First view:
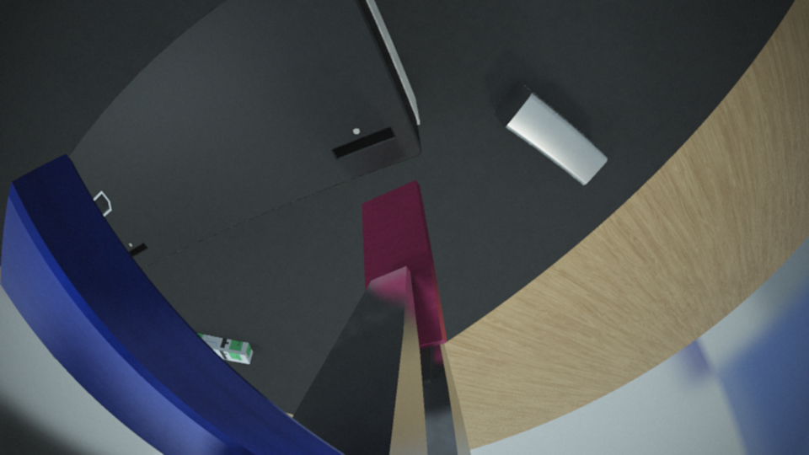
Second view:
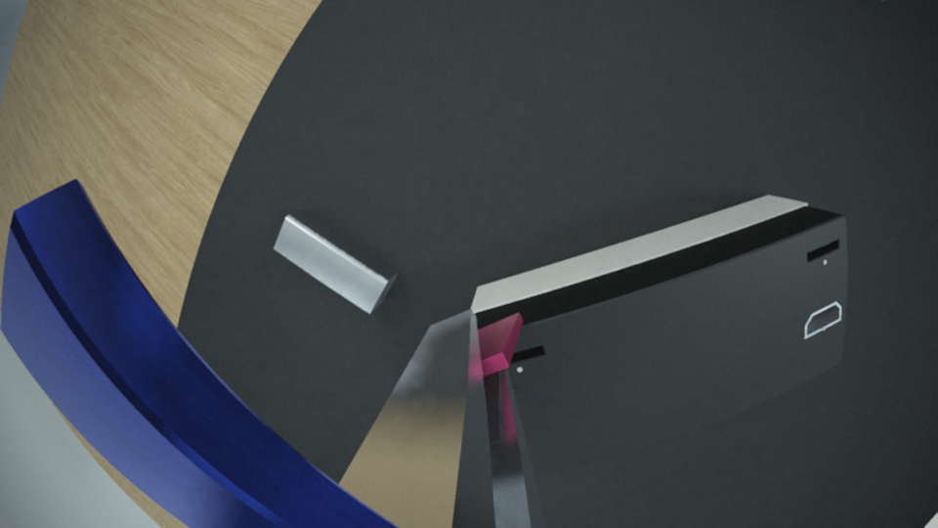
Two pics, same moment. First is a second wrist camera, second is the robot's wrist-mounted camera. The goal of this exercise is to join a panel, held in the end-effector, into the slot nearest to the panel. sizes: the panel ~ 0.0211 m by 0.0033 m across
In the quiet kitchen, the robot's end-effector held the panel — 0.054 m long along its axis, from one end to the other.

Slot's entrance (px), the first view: (363, 143)
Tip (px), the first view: (390, 194)
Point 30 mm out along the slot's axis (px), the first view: (354, 193)
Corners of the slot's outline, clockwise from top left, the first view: (332, 150), (390, 127), (394, 137), (337, 159)
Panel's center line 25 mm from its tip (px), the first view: (396, 256)
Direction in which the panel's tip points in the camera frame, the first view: [-0.10, -0.81, 0.58]
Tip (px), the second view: (493, 328)
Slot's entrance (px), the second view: (516, 358)
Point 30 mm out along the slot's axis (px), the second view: (514, 404)
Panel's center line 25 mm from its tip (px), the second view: (481, 345)
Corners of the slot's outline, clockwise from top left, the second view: (487, 360), (542, 346), (544, 354), (490, 369)
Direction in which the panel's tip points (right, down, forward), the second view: [0.20, -0.04, 0.98]
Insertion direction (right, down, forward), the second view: [0.13, -0.27, 0.95]
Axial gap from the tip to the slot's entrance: 8.2 mm
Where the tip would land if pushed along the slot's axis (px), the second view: (494, 319)
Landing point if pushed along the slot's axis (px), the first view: (390, 181)

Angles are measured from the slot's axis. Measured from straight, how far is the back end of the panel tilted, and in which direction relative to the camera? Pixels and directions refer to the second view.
13°, toward the camera

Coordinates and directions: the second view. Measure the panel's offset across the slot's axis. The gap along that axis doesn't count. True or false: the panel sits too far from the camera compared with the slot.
False

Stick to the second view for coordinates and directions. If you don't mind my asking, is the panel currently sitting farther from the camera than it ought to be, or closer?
closer

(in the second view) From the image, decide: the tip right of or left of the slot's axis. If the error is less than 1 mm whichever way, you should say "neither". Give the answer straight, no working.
Left

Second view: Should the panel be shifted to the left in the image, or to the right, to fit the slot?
It should be shifted to the right.

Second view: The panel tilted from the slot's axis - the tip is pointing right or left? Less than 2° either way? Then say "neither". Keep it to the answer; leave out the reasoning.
Right

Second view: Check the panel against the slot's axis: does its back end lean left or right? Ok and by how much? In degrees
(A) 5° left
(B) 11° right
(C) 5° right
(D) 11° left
A

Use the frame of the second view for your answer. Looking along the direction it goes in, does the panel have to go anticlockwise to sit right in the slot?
No

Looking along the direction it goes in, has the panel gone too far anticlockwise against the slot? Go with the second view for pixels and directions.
Yes

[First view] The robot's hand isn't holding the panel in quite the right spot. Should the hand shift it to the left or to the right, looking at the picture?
It should shift it to the left.
